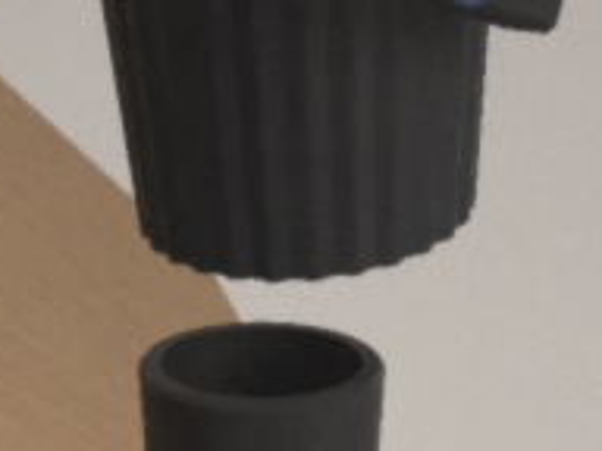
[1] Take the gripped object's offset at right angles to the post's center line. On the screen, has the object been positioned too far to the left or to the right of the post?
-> It has been positioned too far to the right.
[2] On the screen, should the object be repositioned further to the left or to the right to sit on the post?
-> It should be repositioned further to the left.
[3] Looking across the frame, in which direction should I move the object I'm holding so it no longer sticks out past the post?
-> To the left.
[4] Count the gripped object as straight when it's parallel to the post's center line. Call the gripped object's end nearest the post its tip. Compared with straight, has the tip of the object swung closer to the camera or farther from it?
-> farther
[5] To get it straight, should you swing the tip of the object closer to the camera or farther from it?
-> closer
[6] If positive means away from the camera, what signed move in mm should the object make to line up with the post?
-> -6.8 mm
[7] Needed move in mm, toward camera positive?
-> 6.8 mm
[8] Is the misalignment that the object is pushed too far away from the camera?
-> Yes
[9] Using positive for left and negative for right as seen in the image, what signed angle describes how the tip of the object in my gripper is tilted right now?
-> -4°
